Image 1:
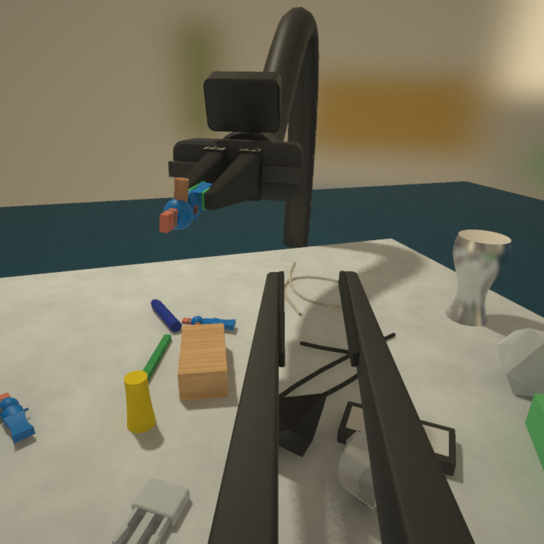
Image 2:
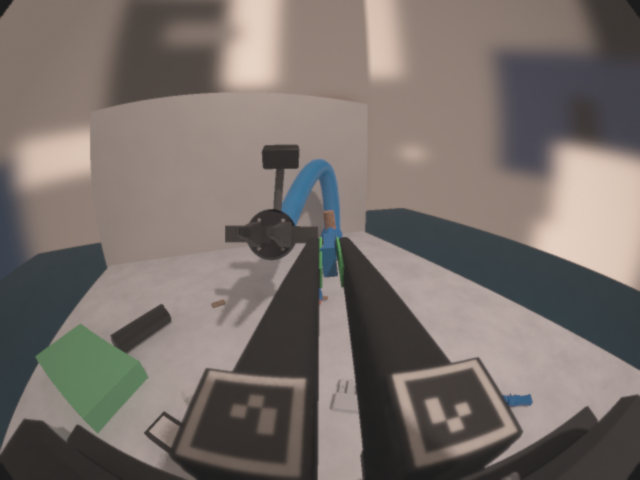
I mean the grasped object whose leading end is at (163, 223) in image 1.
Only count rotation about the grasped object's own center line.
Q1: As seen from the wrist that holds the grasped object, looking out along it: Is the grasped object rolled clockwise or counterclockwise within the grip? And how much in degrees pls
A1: counterclockwise, 7 deg
